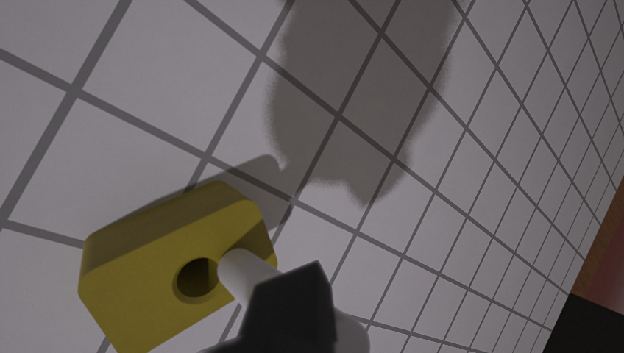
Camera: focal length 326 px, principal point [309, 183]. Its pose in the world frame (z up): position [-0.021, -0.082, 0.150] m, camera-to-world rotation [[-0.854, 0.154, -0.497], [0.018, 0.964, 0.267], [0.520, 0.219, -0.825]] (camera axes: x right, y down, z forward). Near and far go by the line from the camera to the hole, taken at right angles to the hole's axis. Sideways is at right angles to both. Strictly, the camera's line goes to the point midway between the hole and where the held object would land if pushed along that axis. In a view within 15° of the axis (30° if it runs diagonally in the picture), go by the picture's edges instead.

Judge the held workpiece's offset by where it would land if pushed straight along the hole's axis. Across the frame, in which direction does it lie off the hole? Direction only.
right

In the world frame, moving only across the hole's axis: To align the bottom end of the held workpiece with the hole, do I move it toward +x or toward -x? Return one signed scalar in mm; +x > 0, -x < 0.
13.4

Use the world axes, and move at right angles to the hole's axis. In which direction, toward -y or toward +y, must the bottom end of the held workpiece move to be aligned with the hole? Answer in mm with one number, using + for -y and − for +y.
-2.2

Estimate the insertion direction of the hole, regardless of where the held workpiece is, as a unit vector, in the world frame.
[0.00, 0.00, -1.00]

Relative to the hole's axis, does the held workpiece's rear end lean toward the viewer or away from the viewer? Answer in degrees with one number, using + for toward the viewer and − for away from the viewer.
10

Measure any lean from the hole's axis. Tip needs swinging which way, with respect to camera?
Toward the camera.

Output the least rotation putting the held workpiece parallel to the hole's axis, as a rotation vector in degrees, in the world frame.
[-11, -1, 0]
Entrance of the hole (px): [200, 279]
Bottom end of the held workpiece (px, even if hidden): [236, 267]
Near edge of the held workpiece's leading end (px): [227, 253]
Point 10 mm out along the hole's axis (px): [207, 293]
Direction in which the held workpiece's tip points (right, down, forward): [-0.50, -0.04, 0.87]
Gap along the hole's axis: 2.4 mm
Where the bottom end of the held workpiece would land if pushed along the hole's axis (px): [234, 264]
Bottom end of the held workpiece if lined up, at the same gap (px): [202, 282]
